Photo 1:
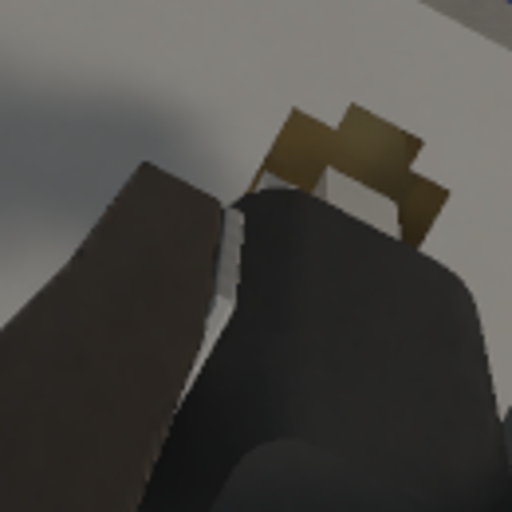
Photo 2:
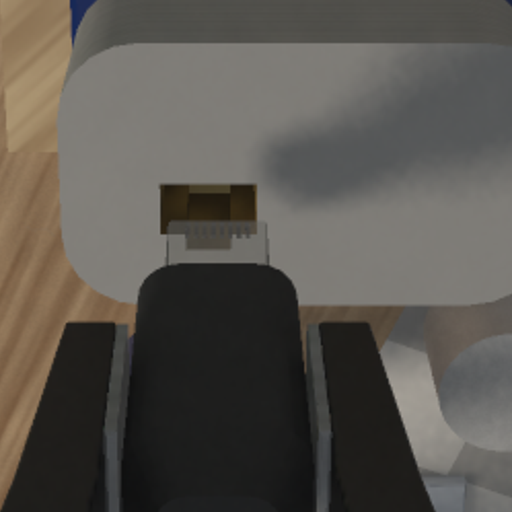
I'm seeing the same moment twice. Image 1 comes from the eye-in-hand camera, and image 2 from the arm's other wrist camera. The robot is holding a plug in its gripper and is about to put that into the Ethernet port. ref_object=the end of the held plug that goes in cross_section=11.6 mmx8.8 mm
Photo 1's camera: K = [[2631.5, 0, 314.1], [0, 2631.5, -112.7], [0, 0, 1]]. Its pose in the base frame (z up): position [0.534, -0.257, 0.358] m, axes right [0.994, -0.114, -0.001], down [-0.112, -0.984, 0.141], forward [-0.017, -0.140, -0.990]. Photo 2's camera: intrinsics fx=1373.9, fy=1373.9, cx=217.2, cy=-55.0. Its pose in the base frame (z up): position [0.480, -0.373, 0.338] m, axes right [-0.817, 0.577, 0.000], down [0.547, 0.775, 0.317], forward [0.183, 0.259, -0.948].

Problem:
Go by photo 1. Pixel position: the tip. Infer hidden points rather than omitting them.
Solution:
[320, 256]
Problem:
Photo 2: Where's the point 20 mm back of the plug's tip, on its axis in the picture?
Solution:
[217, 344]
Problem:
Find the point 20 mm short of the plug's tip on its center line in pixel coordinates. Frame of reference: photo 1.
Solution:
[320, 356]
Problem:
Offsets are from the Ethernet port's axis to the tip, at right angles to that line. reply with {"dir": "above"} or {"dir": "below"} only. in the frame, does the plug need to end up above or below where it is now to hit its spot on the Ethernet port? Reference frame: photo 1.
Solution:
{"dir": "above"}
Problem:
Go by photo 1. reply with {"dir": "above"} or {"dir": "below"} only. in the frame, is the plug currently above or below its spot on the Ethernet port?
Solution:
{"dir": "below"}
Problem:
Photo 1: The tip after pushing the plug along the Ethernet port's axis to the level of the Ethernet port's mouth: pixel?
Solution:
[320, 209]
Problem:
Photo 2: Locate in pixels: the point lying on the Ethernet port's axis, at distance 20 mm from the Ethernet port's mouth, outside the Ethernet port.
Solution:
[207, 297]
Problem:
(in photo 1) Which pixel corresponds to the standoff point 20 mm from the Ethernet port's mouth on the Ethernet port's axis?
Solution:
[350, 279]
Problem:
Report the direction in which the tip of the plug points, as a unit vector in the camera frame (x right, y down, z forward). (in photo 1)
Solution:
[0.00, -0.14, 0.99]
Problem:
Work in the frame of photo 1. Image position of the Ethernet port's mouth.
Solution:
[347, 195]
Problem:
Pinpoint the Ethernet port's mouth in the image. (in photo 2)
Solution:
[208, 209]
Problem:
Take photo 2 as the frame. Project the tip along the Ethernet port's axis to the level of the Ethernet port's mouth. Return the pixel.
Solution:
[217, 197]
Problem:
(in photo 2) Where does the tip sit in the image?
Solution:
[217, 245]
